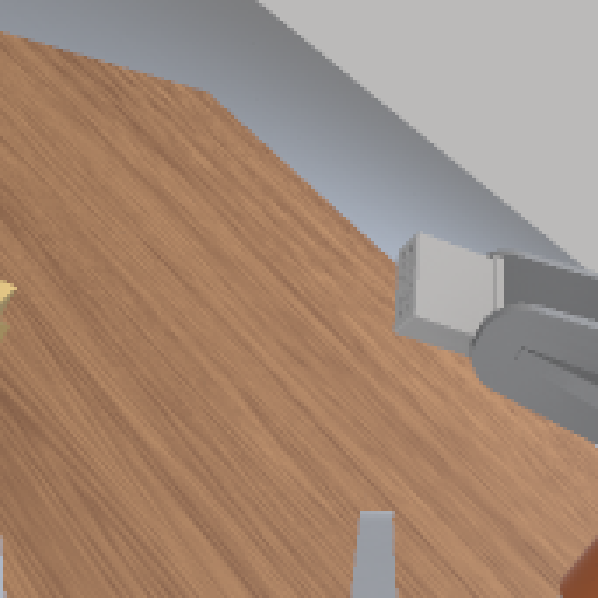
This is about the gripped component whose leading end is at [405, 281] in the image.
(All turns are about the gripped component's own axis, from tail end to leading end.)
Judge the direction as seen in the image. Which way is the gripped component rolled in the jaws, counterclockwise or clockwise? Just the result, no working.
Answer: Clockwise
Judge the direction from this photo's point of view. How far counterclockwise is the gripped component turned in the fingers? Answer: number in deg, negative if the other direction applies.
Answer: -28
